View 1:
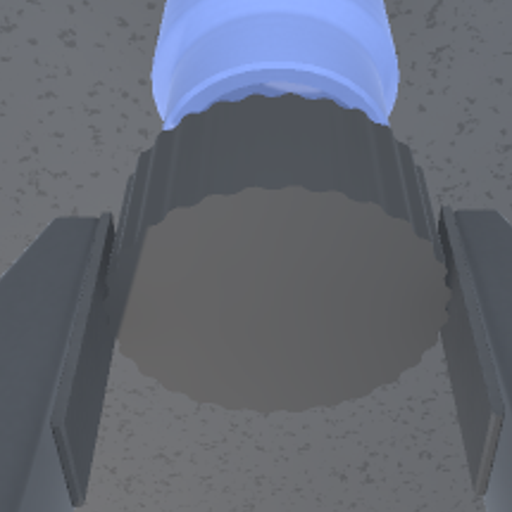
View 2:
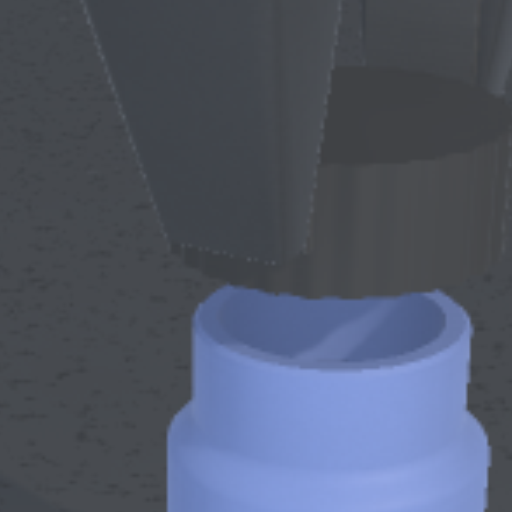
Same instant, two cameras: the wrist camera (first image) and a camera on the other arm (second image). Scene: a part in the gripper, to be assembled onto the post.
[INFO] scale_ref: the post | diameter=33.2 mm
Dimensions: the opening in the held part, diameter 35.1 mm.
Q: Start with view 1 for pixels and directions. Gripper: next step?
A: It's lined up and straight, so push it straight on.
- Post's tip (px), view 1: (276, 157)
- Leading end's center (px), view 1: (277, 212)
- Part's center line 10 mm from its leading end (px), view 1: (277, 275)
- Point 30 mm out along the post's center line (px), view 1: (278, 349)
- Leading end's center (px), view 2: (334, 236)
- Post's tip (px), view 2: (331, 316)
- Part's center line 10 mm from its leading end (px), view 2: (337, 154)
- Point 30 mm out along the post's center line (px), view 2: (340, 71)
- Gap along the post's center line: 10.2 mm
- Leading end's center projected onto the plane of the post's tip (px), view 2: (331, 316)
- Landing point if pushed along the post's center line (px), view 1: (276, 157)
